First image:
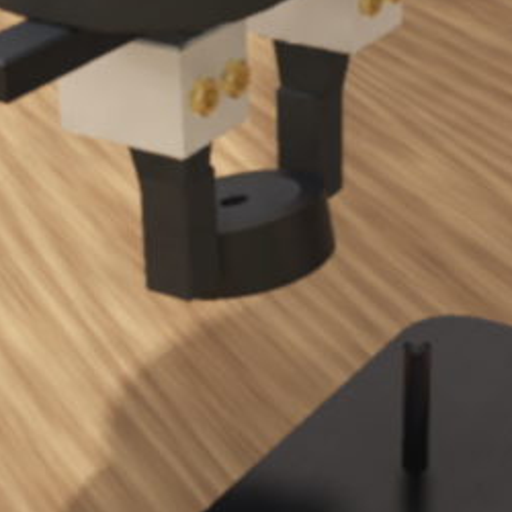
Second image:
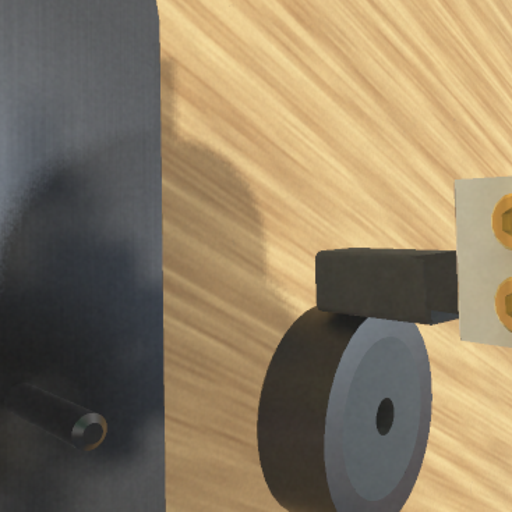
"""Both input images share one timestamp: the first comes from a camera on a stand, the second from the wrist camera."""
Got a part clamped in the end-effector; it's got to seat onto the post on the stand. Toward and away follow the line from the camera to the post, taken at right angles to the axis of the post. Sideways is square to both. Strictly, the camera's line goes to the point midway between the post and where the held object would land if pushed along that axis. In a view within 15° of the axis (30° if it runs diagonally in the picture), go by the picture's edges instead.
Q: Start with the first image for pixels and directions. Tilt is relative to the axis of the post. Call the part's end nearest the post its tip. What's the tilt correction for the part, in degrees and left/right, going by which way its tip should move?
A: 10° left
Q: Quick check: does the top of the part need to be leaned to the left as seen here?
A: No.
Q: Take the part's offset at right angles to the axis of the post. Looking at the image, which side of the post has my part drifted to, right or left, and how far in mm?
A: Left, 27.7 mm
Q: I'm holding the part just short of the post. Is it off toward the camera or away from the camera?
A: It's off away from the camera.
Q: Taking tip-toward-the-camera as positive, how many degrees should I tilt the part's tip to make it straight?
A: -7 degrees
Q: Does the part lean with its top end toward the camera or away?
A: away
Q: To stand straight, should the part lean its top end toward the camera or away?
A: toward
